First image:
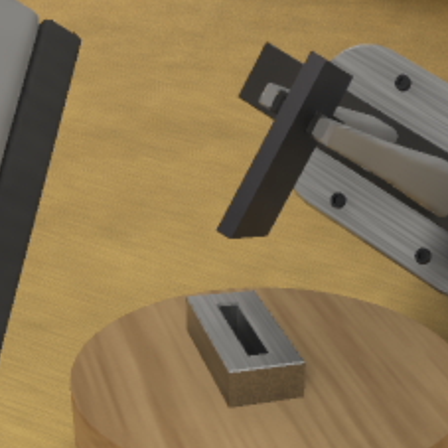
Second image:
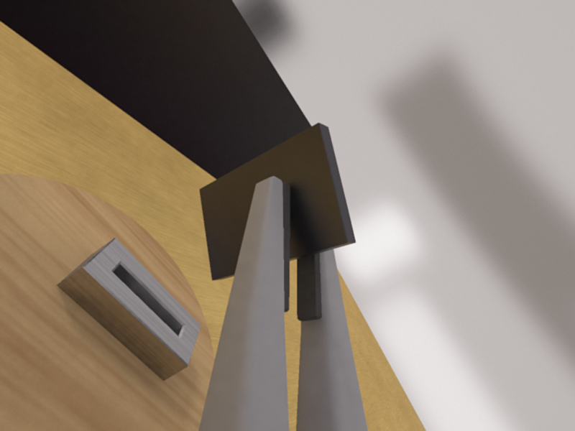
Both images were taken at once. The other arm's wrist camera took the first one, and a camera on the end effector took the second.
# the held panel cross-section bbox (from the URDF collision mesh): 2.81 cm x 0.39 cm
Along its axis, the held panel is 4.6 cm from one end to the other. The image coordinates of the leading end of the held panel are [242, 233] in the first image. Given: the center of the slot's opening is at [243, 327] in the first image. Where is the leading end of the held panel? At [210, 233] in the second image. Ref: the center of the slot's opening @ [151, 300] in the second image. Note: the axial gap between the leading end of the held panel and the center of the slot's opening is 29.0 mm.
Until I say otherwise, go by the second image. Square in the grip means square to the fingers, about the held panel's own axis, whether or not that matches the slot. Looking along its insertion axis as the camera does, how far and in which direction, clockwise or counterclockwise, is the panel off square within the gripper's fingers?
It's 17° counterclockwise off square in the fingers.
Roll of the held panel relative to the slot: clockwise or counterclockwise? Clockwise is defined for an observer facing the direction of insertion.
clockwise
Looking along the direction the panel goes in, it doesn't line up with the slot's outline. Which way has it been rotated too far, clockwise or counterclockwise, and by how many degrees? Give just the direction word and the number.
clockwise 39
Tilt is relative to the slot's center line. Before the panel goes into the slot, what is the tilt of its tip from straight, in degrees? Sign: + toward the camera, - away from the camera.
-27°
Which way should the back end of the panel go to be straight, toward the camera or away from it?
Away from the camera, by 27°.
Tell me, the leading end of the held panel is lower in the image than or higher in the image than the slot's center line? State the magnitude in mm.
6.8 mm higher
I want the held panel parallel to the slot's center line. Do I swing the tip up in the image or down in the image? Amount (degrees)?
9° down
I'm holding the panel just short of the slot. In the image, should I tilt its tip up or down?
Down
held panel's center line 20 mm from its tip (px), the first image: [281, 161]
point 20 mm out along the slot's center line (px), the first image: [243, 257]
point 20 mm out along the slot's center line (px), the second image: [199, 268]
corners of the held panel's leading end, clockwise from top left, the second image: [198, 189], [209, 190], [222, 279], [211, 280]
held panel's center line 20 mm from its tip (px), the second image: [256, 214]
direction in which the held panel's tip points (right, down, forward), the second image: [-0.75, 0.29, 0.59]
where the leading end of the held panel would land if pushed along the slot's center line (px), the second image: [139, 282]
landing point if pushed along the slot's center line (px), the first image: [241, 339]
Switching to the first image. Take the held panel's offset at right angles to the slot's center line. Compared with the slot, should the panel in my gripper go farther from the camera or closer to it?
It should go farther from the camera.
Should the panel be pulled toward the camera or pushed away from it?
pushed
